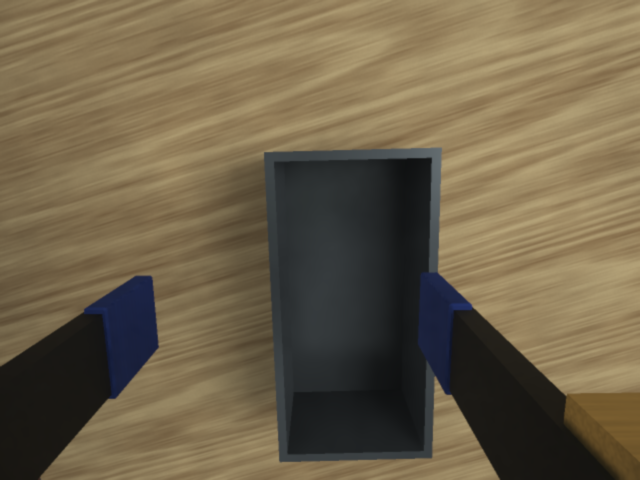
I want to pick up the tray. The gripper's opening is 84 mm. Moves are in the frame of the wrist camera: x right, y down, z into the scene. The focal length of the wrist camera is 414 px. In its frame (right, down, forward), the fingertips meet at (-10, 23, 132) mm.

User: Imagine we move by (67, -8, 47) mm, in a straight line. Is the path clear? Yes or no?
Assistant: Yes
